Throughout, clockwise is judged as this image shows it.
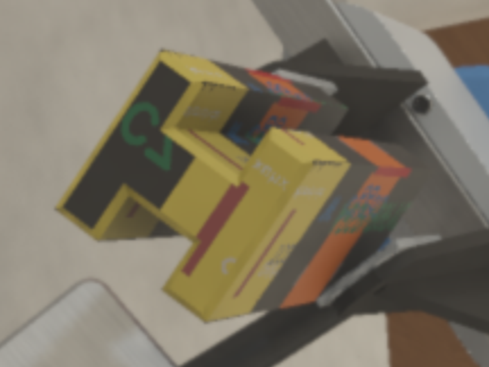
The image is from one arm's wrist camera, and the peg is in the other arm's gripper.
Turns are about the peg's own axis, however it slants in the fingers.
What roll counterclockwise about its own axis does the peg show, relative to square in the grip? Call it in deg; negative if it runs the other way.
+19
